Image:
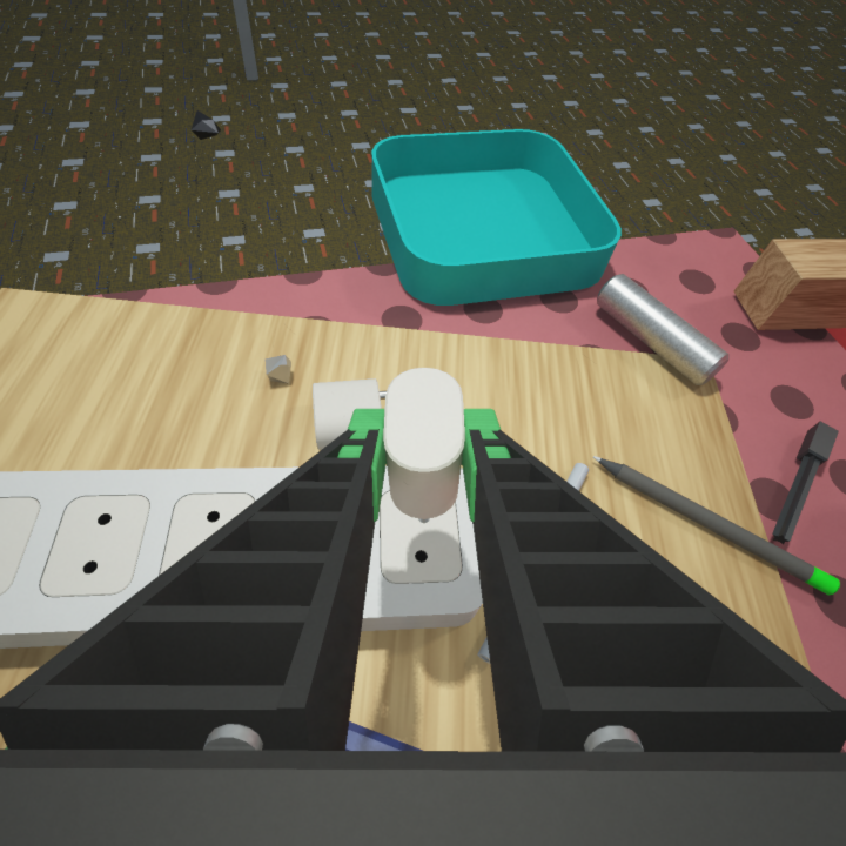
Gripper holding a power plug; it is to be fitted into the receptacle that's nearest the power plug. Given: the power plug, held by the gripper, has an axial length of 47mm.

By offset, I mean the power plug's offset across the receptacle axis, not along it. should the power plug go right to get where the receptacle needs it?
yes
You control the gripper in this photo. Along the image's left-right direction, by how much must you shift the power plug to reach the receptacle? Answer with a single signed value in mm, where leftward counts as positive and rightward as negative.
-1 mm
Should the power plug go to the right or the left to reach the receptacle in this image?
The right
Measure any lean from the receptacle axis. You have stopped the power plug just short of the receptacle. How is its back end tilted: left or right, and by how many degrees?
Left, 4.6°
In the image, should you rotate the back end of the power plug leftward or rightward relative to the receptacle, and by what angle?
Rightward, 4.6°
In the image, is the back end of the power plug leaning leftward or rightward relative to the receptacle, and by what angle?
Leftward, 4.6°
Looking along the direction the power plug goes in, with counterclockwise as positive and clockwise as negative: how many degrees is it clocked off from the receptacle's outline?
-3.8°
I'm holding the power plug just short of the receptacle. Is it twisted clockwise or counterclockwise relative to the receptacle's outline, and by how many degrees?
Clockwise, 3.8 degrees.
